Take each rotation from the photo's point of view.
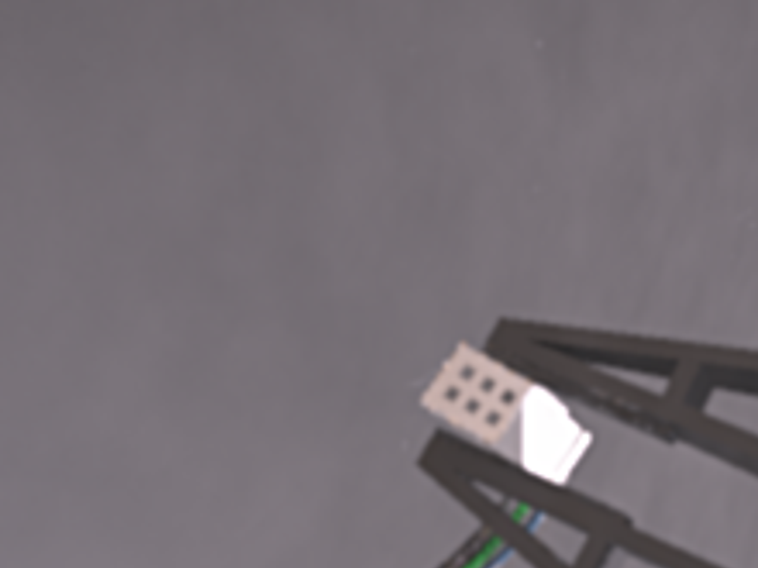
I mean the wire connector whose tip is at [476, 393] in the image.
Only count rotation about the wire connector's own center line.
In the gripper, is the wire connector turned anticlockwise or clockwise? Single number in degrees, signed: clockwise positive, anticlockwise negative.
6
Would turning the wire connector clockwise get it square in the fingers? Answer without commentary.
no
